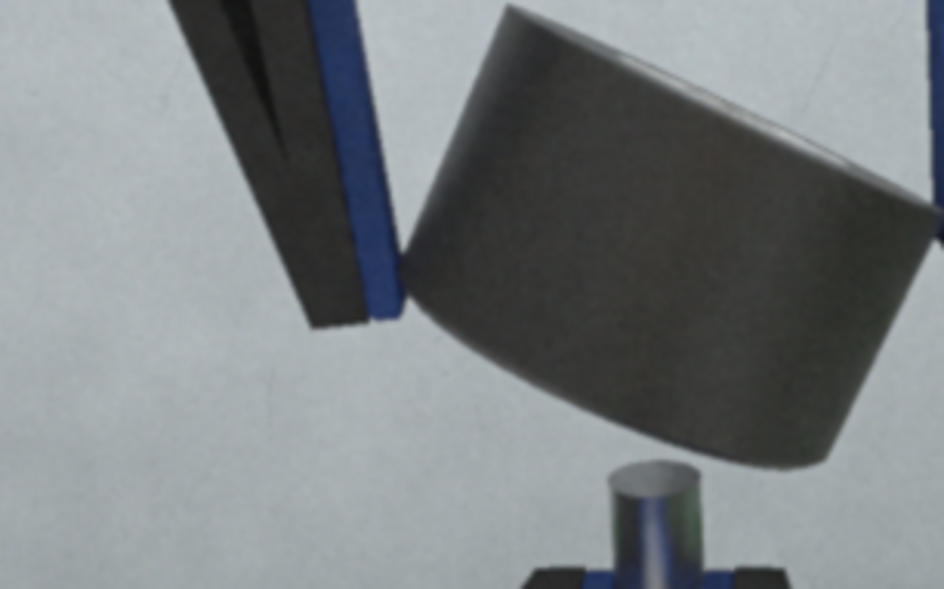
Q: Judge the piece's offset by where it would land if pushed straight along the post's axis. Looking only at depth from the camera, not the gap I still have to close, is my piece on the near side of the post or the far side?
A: It's on the far side.

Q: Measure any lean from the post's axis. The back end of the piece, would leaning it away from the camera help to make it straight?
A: No

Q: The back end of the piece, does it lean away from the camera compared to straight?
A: Yes

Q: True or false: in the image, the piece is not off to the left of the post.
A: False

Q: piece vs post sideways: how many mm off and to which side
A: 2.3 mm, left

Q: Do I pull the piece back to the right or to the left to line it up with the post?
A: right

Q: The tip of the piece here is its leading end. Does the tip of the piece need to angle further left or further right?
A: Further right

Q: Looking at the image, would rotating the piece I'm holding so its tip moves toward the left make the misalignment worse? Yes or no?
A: Yes
